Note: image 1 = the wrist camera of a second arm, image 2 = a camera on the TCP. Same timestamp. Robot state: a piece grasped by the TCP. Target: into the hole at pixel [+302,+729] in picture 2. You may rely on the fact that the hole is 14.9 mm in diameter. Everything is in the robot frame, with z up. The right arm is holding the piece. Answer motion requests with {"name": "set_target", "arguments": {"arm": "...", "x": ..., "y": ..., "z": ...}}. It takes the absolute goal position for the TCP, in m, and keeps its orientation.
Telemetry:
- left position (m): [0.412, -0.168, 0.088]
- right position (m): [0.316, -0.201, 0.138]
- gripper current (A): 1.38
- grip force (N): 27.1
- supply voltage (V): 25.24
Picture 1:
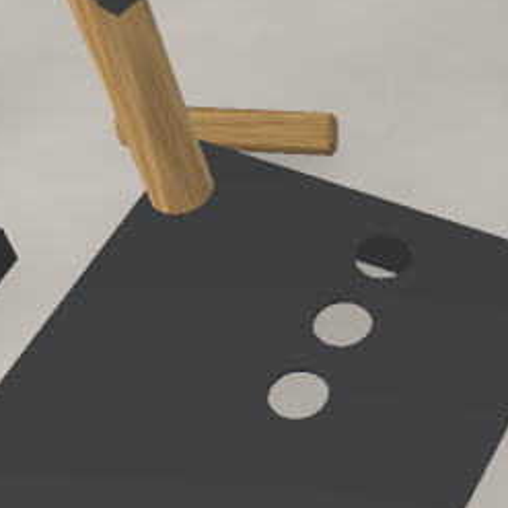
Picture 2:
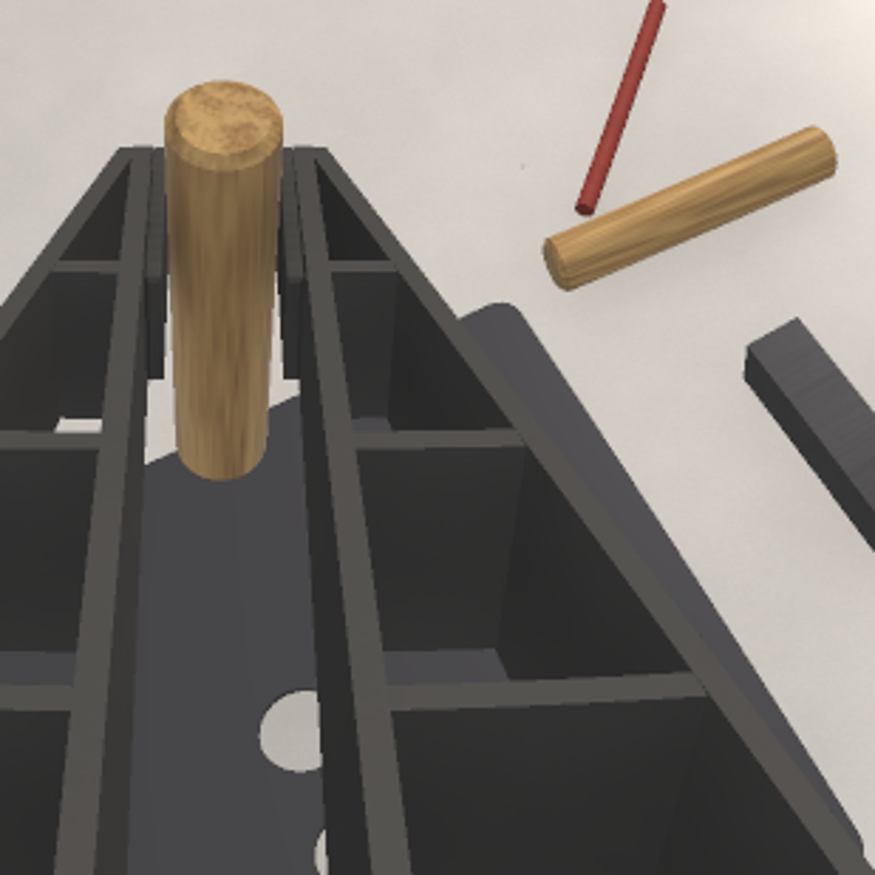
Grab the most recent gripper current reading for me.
1.38 A
